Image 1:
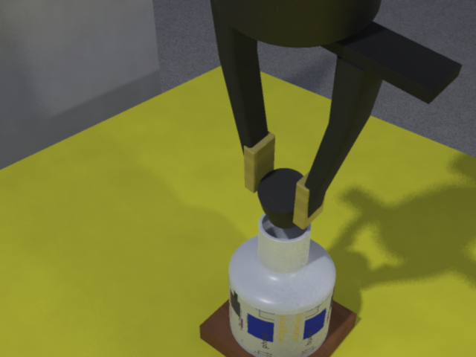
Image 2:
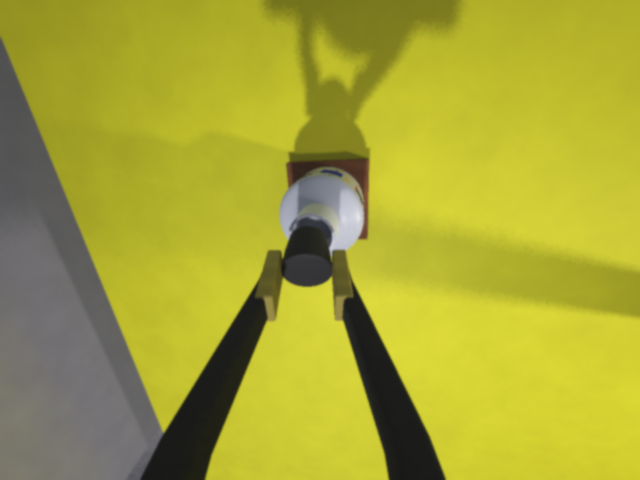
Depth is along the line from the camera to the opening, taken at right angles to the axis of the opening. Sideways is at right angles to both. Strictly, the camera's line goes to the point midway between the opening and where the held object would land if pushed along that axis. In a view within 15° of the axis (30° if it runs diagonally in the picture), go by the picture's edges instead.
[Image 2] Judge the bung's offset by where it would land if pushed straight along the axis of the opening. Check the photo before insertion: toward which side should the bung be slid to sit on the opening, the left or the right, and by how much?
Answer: The right, 1 mm
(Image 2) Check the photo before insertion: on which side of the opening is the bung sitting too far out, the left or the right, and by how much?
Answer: The left, 1 mm
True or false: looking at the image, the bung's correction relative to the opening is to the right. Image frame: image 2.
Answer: True
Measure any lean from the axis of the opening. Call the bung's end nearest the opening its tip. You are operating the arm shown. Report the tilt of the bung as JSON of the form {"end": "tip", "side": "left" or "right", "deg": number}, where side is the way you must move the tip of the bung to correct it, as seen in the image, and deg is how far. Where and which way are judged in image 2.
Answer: {"end": "tip", "side": "right", "deg": 17}
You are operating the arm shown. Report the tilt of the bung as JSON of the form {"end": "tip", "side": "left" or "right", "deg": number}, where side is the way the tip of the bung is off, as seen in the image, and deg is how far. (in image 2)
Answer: {"end": "tip", "side": "left", "deg": 17}
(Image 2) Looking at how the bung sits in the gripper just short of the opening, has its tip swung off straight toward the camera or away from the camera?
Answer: Its tip has swung 16° toward the camera.
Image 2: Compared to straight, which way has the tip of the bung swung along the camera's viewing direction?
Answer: Toward the camera
